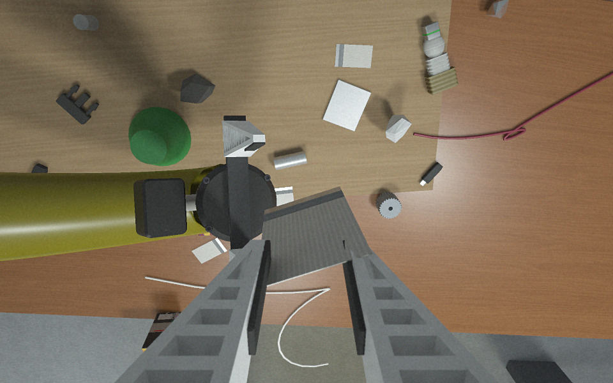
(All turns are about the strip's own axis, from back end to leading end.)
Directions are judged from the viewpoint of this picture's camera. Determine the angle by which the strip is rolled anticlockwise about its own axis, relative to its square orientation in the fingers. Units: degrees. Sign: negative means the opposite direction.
17

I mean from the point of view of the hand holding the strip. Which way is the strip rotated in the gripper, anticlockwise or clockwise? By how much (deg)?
anticlockwise, 17°

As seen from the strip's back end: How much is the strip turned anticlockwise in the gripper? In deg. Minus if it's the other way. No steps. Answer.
17
